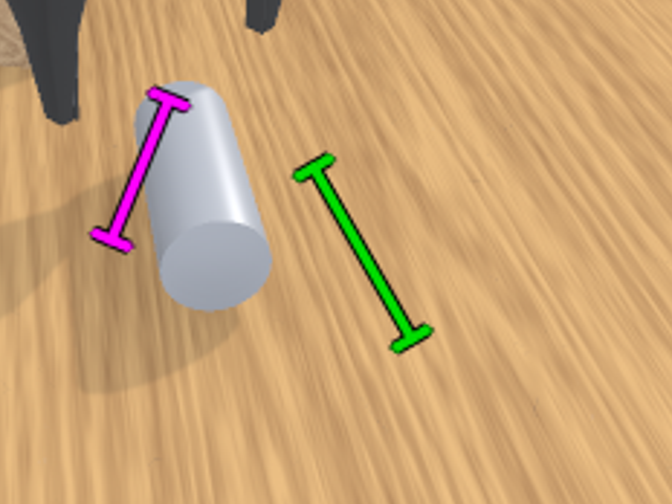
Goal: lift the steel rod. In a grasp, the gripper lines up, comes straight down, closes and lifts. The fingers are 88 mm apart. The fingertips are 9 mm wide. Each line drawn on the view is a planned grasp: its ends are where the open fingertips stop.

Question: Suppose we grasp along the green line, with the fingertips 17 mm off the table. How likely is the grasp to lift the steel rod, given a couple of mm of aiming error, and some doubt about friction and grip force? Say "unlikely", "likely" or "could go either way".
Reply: unlikely
